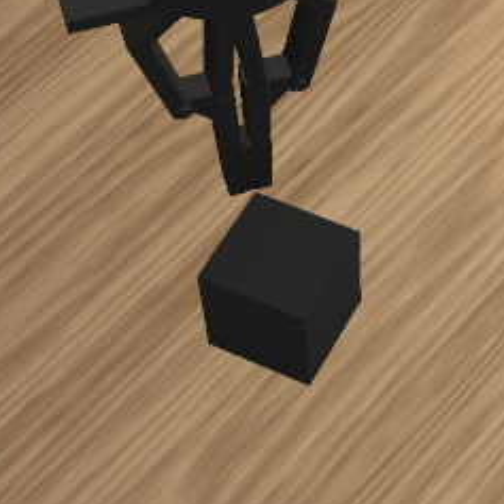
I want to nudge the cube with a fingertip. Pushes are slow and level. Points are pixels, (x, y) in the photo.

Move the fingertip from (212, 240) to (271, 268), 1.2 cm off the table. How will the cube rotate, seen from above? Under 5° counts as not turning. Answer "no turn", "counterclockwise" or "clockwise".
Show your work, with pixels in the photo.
In the photo, it goes mostly right.
The center of mass is at (282, 289). Projected to the push's height, it's at (283, 304).
The push's line passes above the center of mass.
Pushing right, above the center of mass, turns it clockwise.
Answer: clockwise
